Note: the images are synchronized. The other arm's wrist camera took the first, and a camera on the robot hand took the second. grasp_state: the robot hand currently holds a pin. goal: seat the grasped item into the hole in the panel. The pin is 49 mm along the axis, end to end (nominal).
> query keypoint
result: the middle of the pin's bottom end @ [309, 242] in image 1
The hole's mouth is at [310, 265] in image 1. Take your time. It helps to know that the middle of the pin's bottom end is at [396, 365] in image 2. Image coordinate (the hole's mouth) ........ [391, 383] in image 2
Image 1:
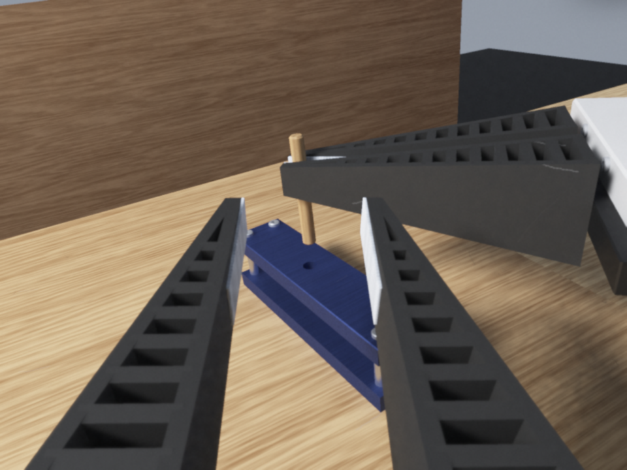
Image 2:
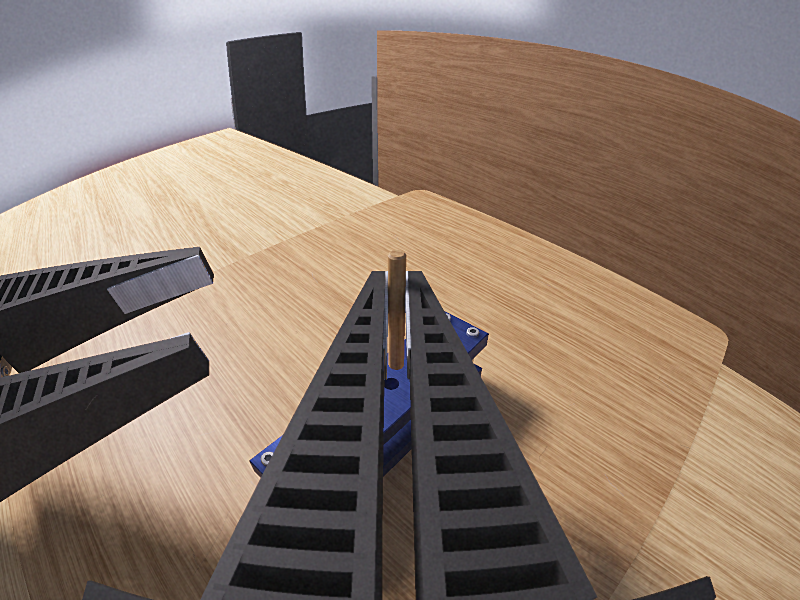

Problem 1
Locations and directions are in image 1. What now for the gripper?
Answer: Shift the pin 0.11 cm to the left and 0.19 cm toward the viewer. Then push it straight in.
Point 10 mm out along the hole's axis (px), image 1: [307, 246]
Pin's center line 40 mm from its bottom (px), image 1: [298, 157]
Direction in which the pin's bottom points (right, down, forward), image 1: [0.11, 0.87, 0.47]
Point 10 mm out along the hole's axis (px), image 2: [390, 366]
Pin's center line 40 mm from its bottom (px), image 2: [396, 278]
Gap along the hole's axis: 1.08 cm
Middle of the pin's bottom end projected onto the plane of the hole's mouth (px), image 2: [396, 384]
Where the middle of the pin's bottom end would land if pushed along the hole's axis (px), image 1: [312, 262]

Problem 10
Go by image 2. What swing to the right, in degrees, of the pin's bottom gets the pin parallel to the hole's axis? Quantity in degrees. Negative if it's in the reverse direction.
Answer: 0

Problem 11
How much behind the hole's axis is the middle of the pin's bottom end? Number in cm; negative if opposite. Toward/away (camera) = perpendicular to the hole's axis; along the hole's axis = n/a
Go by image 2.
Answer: -0.04
